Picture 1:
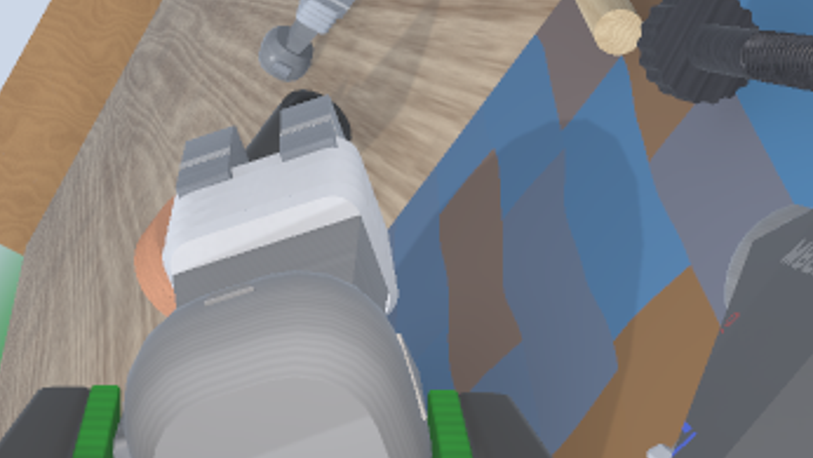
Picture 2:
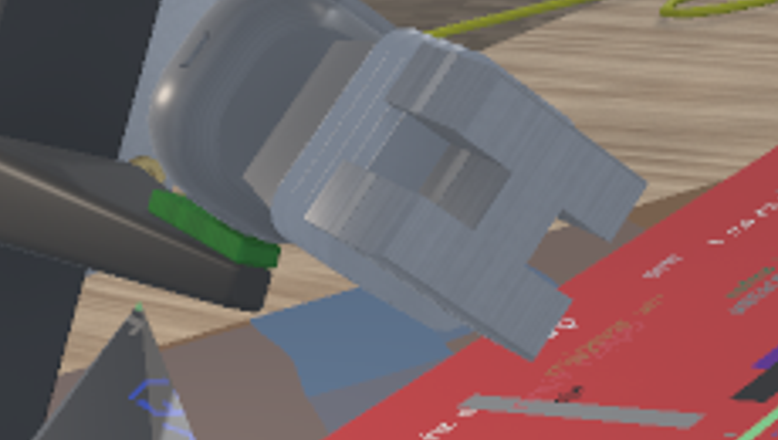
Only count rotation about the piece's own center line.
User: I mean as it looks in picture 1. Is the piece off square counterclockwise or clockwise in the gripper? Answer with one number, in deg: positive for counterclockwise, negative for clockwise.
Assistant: 20
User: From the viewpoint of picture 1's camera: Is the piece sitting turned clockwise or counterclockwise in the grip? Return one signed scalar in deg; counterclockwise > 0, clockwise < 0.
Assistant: 20
